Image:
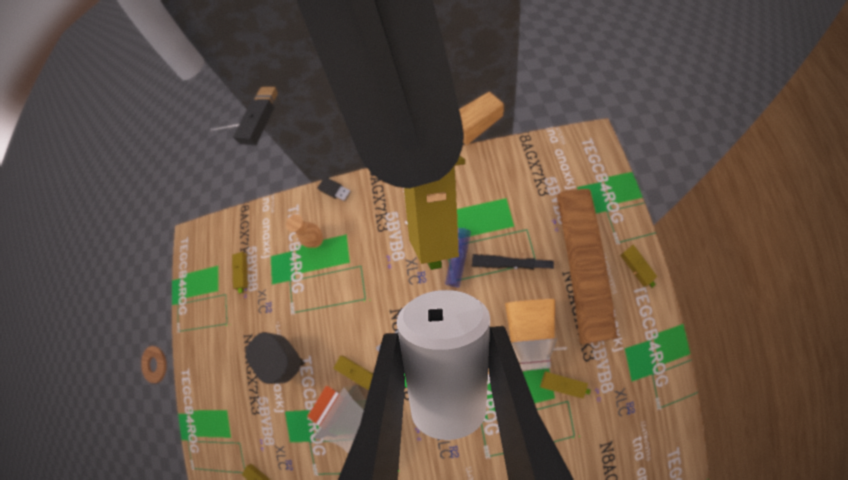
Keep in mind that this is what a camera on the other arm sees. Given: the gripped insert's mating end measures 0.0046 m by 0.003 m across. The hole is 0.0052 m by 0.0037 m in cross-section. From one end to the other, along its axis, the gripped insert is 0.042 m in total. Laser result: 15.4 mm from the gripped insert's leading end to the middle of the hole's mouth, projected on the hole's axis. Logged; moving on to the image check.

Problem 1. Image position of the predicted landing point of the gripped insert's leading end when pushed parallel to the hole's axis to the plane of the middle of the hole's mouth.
[437, 312]
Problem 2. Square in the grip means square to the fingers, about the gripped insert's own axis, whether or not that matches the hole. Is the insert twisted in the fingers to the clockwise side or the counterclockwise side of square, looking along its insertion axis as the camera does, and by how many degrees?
the counterclockwise side, 14 degrees
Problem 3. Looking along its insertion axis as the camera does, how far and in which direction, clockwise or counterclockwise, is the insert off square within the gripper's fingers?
It's 14° counterclockwise off square in the fingers.
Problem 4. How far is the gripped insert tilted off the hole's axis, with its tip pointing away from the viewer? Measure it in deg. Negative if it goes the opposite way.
0
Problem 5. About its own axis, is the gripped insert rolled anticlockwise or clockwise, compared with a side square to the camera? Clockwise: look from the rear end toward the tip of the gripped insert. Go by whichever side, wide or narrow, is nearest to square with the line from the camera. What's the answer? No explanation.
Anticlockwise
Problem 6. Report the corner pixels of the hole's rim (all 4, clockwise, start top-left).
[428, 309], [441, 308], [442, 320], [429, 321]
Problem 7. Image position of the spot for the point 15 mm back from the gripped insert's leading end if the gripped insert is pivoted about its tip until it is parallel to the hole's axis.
[429, 211]
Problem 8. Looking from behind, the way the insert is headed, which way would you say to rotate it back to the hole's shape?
Clockwise.
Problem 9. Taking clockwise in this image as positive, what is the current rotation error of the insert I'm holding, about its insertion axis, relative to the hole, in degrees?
-14°
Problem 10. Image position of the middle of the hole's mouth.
[435, 315]
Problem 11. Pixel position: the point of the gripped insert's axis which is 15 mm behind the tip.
[429, 211]
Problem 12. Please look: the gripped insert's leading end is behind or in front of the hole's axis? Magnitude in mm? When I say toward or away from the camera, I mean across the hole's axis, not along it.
Behind, 1.1 mm
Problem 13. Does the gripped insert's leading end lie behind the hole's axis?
Yes
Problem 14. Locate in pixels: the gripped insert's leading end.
[434, 265]
